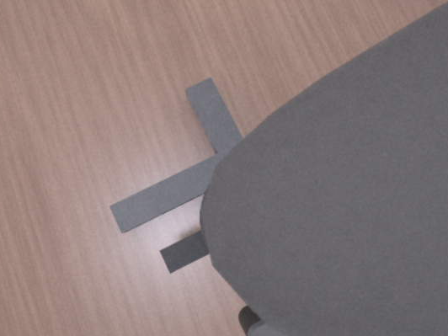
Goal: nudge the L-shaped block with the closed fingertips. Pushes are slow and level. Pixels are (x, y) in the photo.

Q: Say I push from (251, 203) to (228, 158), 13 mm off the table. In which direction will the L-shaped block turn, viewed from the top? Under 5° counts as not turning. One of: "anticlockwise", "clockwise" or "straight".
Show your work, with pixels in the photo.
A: In the photo, it goes mostly up.
The center of mass is at (194, 163).
The push's line passes right of the center of mass.
Pushing up, right of the center of mass, turns it counterclockwise.
Answer: anticlockwise
